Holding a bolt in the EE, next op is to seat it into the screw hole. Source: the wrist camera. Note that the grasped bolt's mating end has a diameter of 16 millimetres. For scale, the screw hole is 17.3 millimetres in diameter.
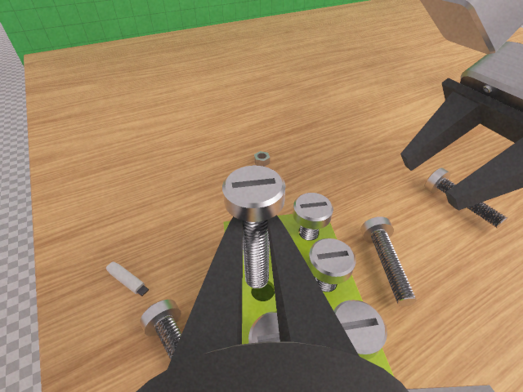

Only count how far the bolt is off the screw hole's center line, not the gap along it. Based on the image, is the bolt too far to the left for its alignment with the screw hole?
Yes
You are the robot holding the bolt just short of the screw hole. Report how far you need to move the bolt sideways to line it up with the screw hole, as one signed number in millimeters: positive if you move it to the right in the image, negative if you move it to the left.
+4.0 mm
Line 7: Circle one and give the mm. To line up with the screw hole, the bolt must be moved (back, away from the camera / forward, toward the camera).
Back, away from the camera, 2.8 mm
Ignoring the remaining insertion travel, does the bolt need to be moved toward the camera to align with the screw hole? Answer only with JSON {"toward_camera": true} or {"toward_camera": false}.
{"toward_camera": false}
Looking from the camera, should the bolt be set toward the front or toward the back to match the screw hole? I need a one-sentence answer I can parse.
It should be set toward the back.
